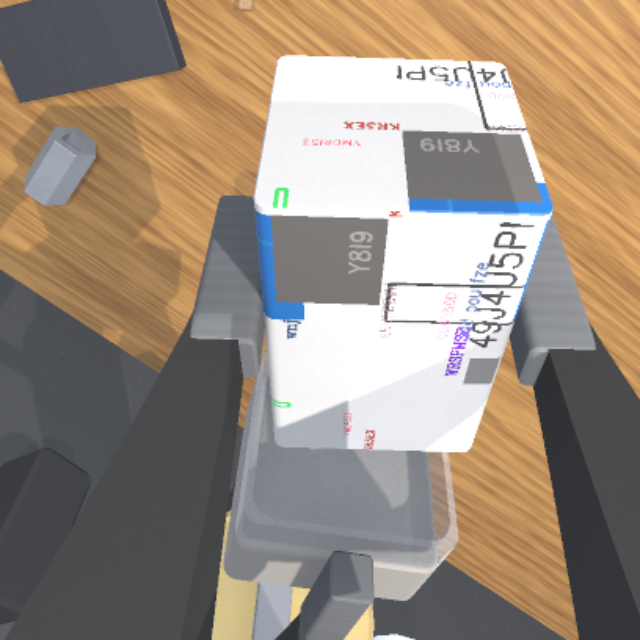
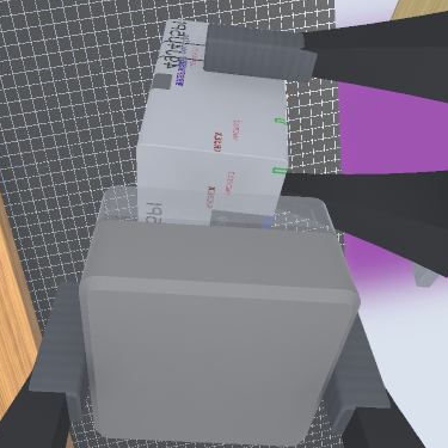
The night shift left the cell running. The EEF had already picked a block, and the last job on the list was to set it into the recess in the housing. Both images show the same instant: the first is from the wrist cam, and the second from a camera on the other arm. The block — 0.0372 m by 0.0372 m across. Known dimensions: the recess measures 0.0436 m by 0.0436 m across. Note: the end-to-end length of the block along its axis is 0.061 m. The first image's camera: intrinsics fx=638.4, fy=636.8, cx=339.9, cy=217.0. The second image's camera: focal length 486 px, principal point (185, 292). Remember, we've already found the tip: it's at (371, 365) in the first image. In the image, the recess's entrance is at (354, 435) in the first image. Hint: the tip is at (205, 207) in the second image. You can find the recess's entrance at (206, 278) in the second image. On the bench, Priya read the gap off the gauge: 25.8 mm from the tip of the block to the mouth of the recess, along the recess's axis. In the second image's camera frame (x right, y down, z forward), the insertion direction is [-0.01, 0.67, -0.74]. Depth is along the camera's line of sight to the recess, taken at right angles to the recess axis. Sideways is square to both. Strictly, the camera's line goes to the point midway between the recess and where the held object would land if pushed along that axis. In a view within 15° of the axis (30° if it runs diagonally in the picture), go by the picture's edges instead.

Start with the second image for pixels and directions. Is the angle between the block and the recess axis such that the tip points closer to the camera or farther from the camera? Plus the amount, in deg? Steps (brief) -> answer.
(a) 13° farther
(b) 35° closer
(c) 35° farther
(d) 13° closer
Tip at (205, 207)
50 mm back along its center line: (216, 98)
If it were straight, that would be at (203, 129)
The difference has a component of 32.3 px closer to the camera
At about 2.92 px/mm, that's 32.3 / 2.92 = 11.1 mm
Its tail end leans asin(11.1 / 50) = 13° that way, so its tip points farther from the camera
Answer: a
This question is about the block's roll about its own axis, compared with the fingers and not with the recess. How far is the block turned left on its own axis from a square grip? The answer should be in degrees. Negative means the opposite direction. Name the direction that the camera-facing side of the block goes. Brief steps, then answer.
Across its tip, its midline runs from (137, 199) to (273, 214)
Square in the fingers, that would run from (137, 199) to (273, 214)
So it's rolled about 0°
Answer: 0
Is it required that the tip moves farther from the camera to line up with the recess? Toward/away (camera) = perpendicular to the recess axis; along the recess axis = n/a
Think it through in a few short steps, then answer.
The second image: tip at (205, 207), recess at (206, 278)
The first image: tip at (371, 365), recess at (354, 435)
Let g be the gap along the axis, d the offset away from the second image's camera, and s the offset to the right in the second image
s ≈ 0.3 mm
In the second image it looks 19.4 mm out along the axis: 0.65 g - 0.76 d = 19.4
In the first image it looks -3.3 mm across the axis (right is positive): 0.96 d + 0.29 s = -3.3
Solving: g = 25.7 mm, d = -3.5 mm
Answer: Yes
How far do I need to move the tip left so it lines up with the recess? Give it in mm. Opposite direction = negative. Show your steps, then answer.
Tip at (205, 207), recess at (206, 278)
Gap along the axis ≈ 25.8 mm
Pushed straight in, it lands at (207, 267)
Its miss has a component of 1.2 px right
Scale that way ≈ 4.29 px/mm
Offset = 1.2 / 4.29 = 0.3 mm
Answer: 0.3
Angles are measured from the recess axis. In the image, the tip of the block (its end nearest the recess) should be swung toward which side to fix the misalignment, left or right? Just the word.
right
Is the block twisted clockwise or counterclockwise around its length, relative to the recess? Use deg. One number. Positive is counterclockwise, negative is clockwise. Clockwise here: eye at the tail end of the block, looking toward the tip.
1
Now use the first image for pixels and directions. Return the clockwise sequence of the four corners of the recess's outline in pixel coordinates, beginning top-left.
(271, 344), (433, 374), (452, 543), (249, 514)
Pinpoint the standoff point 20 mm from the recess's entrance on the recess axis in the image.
(379, 385)
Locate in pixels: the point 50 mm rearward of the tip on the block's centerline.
(390, 180)
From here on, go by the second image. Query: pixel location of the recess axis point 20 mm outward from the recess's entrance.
(205, 230)
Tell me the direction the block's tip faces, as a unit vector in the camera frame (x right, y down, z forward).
[-0.10, 0.82, -0.57]
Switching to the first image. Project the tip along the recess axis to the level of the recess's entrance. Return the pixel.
(339, 432)
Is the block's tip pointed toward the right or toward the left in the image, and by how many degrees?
Toward the right, 11°
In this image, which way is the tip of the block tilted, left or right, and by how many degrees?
Right, 11 degrees
